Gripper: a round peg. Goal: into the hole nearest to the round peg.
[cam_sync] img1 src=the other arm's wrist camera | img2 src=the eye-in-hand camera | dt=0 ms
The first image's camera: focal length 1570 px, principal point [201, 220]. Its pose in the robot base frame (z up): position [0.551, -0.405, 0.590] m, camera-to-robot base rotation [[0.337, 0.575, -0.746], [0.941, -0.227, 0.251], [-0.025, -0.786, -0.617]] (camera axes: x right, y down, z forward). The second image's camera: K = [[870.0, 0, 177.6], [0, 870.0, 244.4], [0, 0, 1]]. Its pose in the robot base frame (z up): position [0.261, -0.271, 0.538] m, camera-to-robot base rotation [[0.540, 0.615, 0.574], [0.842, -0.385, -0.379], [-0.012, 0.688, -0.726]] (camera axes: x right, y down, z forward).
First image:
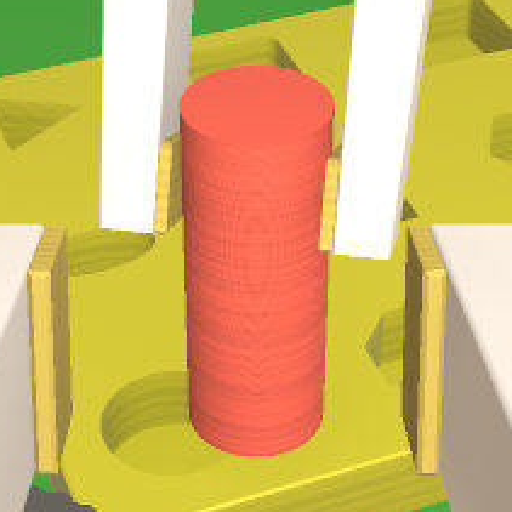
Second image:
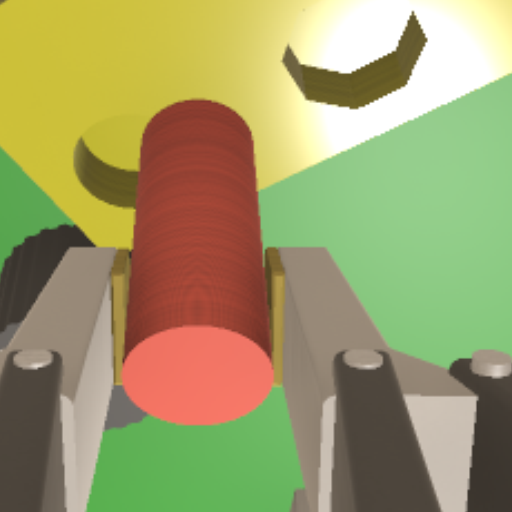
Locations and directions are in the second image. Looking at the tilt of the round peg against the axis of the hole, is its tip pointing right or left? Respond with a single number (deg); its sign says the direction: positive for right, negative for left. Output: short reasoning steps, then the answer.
Tip at [197, 147]
50 mm back along its center line: [197, 310]
If it were straight, that would be at [198, 318]
The difference has a component of 1.5 px left
At about 5.66 px/mm, that's 1.5 / 5.66 = 0.3 mm
Its back end leans asin(0.3 / 50) = 0° that way
Answer: 0

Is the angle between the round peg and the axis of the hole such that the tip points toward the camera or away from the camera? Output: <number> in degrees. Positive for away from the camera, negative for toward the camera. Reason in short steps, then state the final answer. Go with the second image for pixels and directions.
Tip at [197, 147]
50 mm back along its center line: [197, 310]
If it were straight, that would be at [198, 318]
The difference has a component of 8.3 px toward the camera
At about 3.81 px/mm, that's 8.3 / 3.81 = 2.2 mm
Its back end leans asin(2.2 / 50) = 3° that way, so its tip points away from the camera
Answer: 3

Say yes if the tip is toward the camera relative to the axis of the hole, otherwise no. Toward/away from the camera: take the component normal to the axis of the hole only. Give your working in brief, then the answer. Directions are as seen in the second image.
The second image: tip at [197, 147], hole at [132, 163]
The first image: tip at [256, 410], hole at [173, 421]
Let g be the gap along the axis, d the offset away from the second image's camera, and s the offset to the right in the second image
s ≈ 14.2 mm
In the second image it looks -4.7 mm out along the axis: 0.62 g + 0.78 d - 0.05 s = -4.7
In the first image it looks 1.2 mm out along the axis: 0.7 g - 0.68 d - 0.22 s = 1.2
Solving: g = 0.7 mm, d = -5.7 mm
Answer: Yes
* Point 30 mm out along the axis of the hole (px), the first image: [167, 297]
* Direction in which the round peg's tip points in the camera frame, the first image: [0.02, 0.81, 0.58]
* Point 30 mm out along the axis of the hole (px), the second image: [125, 257]
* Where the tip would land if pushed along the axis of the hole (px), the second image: [197, 145]
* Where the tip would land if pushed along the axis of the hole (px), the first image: [256, 412]
